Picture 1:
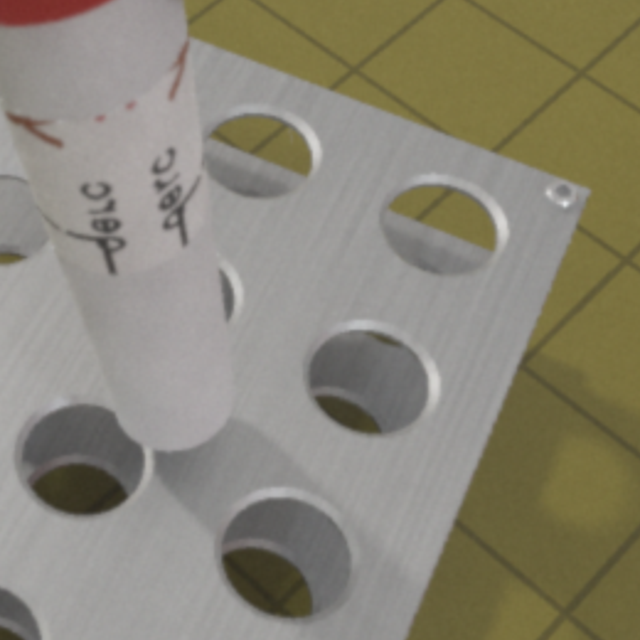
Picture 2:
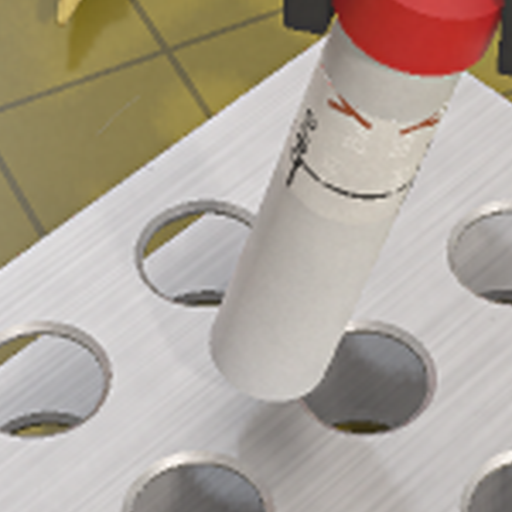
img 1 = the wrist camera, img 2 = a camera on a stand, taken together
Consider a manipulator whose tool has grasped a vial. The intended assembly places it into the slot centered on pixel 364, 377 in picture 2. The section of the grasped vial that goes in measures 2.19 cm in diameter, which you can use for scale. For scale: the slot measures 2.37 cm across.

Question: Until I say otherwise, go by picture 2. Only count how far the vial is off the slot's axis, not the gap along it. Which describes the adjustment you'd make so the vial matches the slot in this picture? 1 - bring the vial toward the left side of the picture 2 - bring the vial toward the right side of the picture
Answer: 2

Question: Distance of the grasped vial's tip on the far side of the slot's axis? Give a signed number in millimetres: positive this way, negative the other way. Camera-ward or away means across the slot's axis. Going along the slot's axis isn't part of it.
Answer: -2.3

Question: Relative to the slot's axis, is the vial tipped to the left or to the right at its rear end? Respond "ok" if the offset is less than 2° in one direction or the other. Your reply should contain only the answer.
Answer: Right

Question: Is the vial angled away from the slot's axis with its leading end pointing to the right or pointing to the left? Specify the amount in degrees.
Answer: Left, 14°

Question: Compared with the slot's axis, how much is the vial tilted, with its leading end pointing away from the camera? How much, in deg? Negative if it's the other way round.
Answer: 4

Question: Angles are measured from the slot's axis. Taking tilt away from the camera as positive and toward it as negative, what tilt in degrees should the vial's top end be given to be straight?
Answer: +4°
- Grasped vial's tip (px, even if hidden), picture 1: [174, 399]
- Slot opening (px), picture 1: [83, 456]
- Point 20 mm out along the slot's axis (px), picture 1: [88, 405]
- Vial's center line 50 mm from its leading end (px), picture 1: [130, 226]
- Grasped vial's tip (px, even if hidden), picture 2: [267, 351]
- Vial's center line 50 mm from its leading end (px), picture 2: [338, 186]
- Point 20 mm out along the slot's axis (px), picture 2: [367, 306]
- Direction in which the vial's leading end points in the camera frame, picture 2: [-0.29, 0.67, 0.68]
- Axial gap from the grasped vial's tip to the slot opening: 9.7 mm
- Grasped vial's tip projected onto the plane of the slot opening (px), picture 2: [267, 385]
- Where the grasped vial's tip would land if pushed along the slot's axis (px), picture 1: [167, 423]

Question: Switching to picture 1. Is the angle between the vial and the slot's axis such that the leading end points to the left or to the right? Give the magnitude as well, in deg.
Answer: Right, 14°
